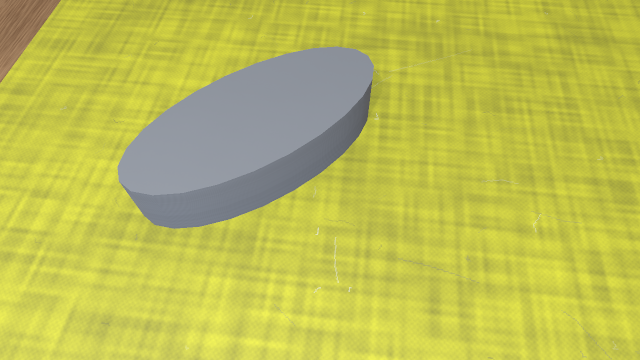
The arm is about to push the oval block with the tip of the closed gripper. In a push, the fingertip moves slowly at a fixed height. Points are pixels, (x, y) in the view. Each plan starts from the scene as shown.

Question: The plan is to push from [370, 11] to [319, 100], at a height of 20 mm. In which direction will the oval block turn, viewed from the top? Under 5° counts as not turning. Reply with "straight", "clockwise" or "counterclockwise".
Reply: clockwise

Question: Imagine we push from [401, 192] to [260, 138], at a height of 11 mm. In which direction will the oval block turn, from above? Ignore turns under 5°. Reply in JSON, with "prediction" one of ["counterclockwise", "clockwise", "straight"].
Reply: {"prediction": "straight"}

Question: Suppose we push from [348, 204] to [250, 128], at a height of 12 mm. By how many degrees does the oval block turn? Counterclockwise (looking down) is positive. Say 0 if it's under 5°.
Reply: 0

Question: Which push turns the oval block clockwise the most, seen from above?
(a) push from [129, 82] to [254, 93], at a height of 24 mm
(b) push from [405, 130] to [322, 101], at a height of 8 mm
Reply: (a)
